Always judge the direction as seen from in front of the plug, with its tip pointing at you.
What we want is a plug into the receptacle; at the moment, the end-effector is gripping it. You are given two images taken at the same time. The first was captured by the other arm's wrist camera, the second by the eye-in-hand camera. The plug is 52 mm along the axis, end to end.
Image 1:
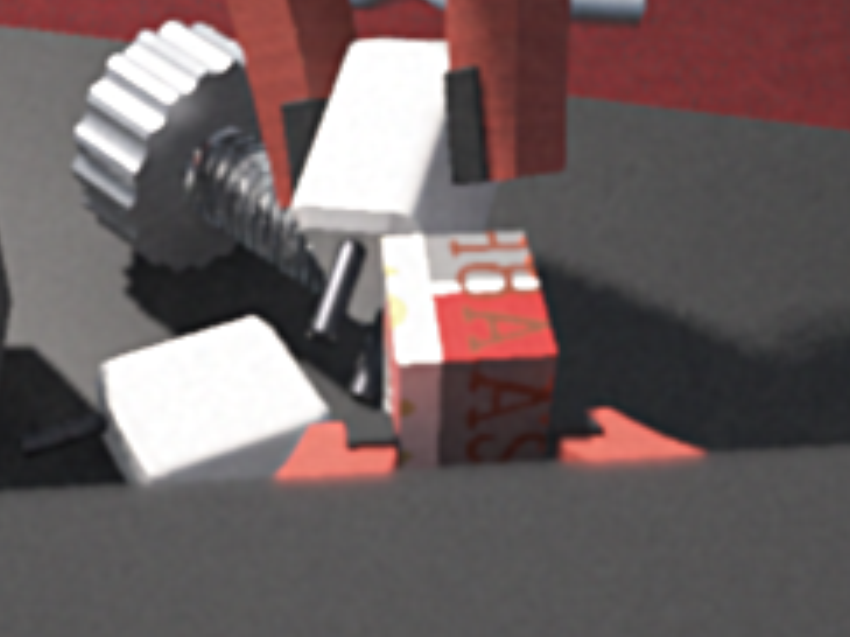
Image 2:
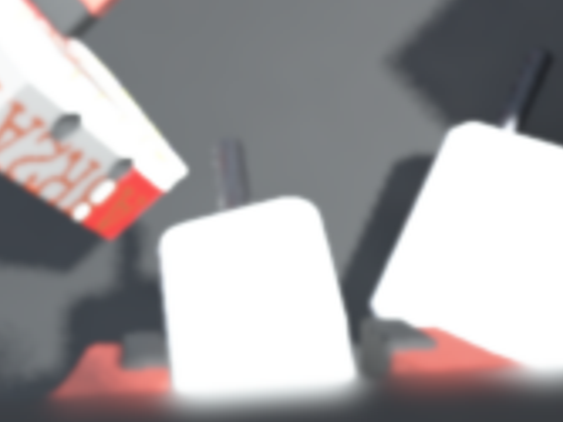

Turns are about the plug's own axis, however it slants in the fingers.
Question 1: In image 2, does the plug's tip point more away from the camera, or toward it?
away
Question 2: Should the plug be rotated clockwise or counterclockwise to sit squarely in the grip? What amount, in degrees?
15° counterclockwise
